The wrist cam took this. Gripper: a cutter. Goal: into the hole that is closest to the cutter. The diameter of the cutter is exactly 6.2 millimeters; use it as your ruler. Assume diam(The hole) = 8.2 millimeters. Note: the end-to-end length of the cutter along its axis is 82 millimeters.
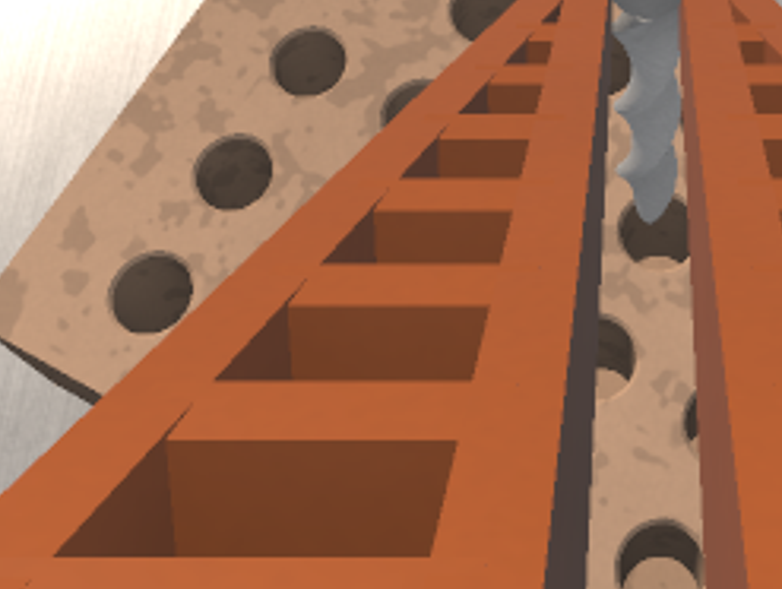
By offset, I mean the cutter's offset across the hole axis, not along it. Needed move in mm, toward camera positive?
2.2 mm
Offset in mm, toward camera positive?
-2.2 mm
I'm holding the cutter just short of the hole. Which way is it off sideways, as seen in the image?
Left.
